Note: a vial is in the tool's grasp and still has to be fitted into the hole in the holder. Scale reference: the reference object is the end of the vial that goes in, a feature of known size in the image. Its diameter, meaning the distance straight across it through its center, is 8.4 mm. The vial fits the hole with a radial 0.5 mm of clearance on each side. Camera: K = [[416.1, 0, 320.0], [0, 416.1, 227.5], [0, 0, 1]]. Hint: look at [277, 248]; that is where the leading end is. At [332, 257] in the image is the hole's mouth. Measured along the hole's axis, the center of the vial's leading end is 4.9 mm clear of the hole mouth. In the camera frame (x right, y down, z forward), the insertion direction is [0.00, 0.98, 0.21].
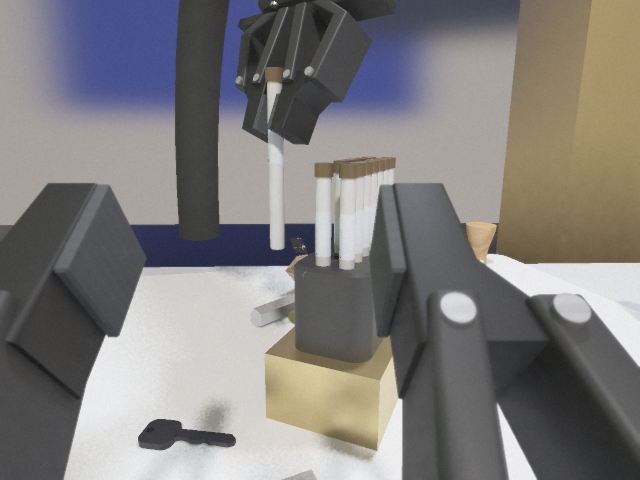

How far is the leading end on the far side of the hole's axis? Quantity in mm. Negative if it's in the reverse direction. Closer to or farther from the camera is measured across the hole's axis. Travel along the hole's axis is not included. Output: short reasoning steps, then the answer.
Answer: Leading end at [277, 248], hole at [332, 257]
Gap along the axis ≈ 4.9 mm
Pushed straight in, it lands at [277, 256]
Its miss has a component of 1.6 px farther from the camera
Scale that way ≈ 0.48 px/mm
Offset = 1.6 / 0.48 = 3.3 mm
So: 3.3

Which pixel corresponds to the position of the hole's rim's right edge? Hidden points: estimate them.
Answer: [340, 257]

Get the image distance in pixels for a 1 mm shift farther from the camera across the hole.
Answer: 0.5

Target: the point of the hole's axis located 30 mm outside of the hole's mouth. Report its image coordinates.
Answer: [333, 206]
